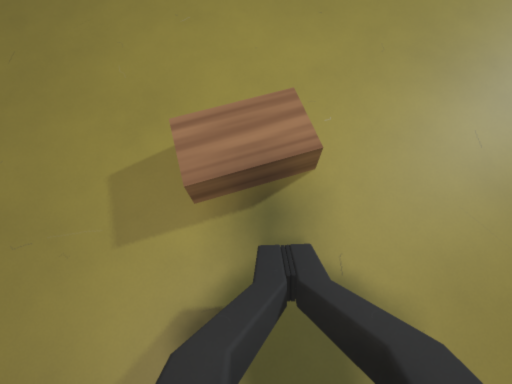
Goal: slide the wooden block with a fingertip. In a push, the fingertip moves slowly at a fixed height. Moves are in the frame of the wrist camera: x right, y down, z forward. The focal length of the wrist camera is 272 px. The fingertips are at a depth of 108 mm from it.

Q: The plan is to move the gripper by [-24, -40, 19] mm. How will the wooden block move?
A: It slides, and turns clockwise by about 20° (seen from above).

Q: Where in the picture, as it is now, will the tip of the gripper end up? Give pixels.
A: [228, 160]

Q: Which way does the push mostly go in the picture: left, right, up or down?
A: up

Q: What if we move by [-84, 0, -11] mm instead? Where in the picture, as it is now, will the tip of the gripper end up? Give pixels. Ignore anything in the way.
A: [50, 263]

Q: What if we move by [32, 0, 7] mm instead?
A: [357, 252]

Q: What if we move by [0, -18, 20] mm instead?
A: [280, 208]
